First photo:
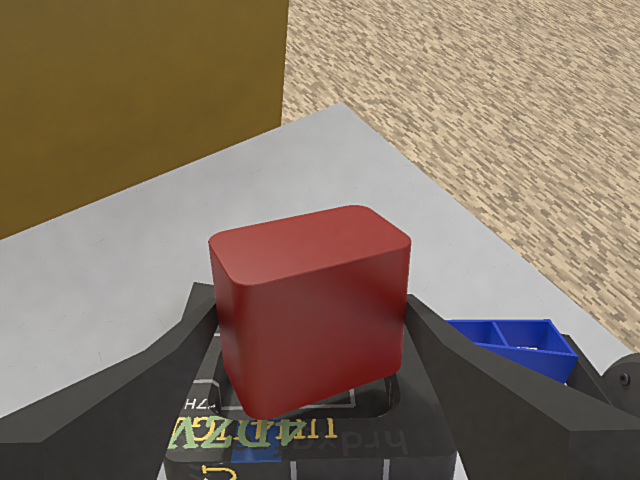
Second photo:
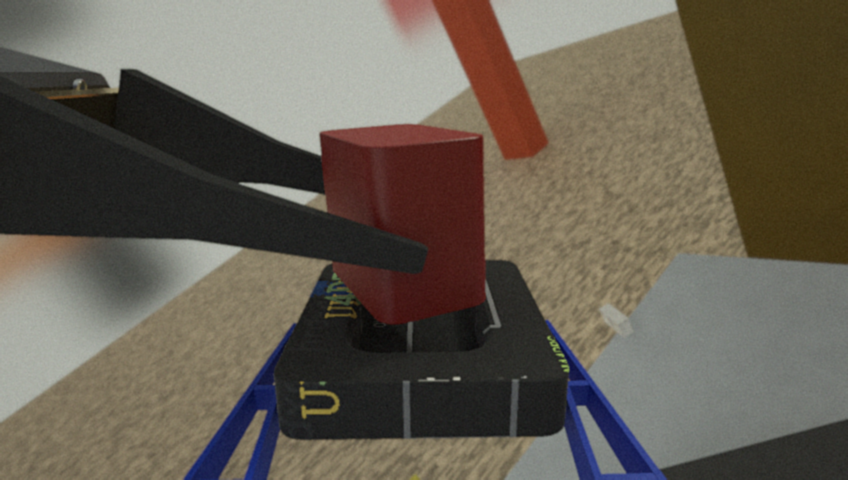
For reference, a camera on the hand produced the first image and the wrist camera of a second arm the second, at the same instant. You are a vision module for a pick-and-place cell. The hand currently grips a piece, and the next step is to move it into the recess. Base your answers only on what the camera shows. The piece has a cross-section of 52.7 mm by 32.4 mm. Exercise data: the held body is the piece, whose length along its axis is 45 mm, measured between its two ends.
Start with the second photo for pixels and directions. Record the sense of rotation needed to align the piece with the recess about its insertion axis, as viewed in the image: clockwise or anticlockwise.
clockwise

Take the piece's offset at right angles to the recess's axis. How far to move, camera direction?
2.5 mm away from the camera.

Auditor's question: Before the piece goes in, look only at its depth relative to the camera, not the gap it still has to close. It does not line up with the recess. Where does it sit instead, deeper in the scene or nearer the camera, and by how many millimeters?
Nearer the camera, 2.5 mm

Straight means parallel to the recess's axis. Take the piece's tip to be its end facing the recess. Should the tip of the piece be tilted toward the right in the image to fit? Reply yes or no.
no

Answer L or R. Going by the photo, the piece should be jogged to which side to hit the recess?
R

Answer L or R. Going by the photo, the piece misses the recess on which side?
L

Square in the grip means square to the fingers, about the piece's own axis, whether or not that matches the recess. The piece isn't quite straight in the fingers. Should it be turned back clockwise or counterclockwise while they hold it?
It should be turned back clockwise, 24 degrees.

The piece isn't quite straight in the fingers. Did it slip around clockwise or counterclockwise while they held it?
It slipped around counterclockwise, 24 degrees.

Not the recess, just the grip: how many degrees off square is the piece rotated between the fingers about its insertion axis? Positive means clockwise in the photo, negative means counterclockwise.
-24°
